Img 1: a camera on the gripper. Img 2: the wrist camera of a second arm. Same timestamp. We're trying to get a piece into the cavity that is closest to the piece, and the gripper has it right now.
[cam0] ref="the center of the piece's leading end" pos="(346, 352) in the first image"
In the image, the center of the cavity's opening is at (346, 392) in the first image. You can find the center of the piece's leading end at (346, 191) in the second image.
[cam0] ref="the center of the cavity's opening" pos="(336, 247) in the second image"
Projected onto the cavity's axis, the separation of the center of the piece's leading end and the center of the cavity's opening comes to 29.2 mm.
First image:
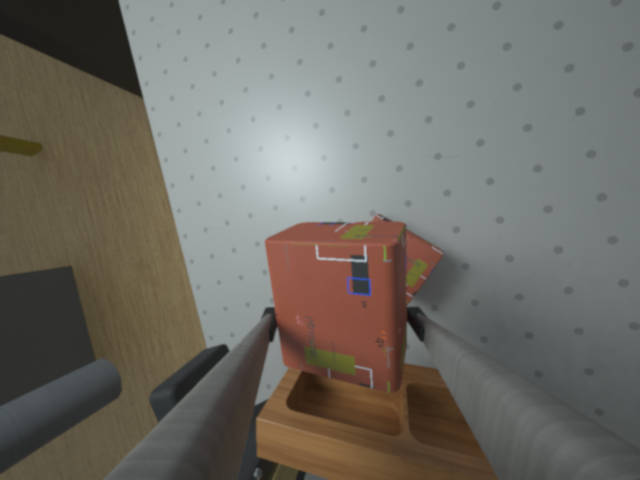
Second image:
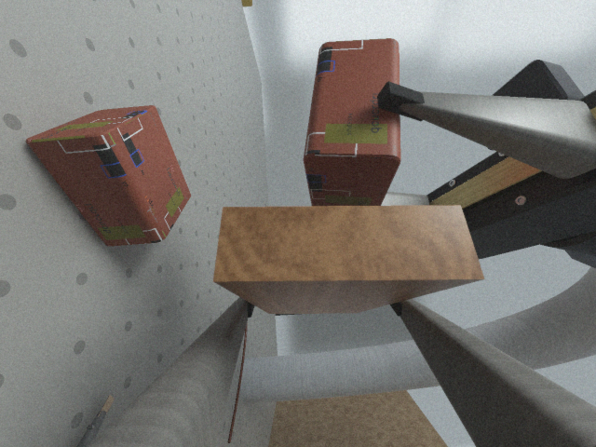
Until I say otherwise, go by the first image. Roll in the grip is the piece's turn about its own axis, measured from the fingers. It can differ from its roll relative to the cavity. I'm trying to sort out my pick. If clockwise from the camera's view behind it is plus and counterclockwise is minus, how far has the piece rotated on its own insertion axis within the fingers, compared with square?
24°
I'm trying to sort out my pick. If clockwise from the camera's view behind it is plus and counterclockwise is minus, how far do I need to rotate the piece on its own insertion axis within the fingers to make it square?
-24°
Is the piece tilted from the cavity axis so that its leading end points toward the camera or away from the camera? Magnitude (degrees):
away, 7 deg
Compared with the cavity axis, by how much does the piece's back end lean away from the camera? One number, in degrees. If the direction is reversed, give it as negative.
-7
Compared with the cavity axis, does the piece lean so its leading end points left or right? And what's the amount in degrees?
right, 6 deg
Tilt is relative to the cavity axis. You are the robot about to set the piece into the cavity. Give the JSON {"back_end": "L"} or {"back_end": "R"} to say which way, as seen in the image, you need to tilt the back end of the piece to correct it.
{"back_end": "R"}
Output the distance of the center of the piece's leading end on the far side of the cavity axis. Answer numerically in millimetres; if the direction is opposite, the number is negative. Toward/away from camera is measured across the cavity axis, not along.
-7.3
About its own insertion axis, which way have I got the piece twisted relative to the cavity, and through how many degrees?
Clockwise, through 8 degrees.
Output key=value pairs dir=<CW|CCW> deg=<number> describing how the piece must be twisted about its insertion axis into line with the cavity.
dir=CCW deg=8
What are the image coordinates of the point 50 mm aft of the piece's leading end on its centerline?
(339, 262)
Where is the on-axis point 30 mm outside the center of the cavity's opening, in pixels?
(348, 343)
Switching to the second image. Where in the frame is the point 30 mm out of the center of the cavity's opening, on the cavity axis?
(331, 189)
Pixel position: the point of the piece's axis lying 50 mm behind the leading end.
(352, 112)
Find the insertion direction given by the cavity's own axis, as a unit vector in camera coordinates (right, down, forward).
[0.01, 0.91, -0.41]
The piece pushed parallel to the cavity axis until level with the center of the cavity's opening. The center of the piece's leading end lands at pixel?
(352, 247)
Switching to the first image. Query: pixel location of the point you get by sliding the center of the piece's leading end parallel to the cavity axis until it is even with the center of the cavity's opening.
(344, 402)
